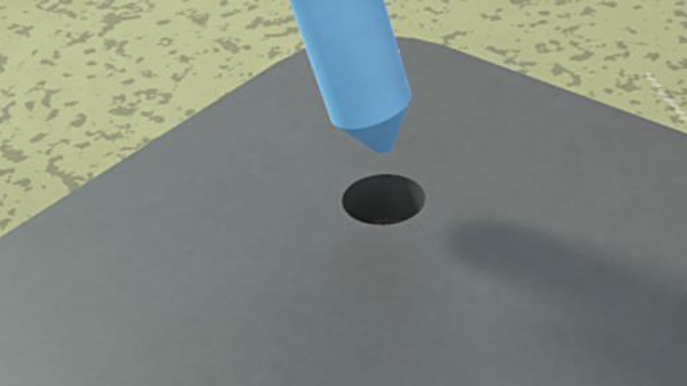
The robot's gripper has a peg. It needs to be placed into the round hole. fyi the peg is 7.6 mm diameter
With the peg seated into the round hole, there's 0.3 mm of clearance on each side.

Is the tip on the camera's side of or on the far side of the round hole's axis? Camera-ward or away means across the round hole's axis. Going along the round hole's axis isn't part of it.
camera's side
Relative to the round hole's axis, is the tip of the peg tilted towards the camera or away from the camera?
towards
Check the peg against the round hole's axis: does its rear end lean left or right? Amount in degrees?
left, 14°
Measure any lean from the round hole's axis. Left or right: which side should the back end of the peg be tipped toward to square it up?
Right
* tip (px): (384, 148)
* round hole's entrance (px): (383, 198)
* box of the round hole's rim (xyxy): [341, 174, 425, 225]
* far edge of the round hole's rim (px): (382, 174)
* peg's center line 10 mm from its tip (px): (352, 50)
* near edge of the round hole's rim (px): (384, 225)
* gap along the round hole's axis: 7.0 mm
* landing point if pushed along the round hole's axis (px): (386, 209)
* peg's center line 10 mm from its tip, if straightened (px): (381, 50)
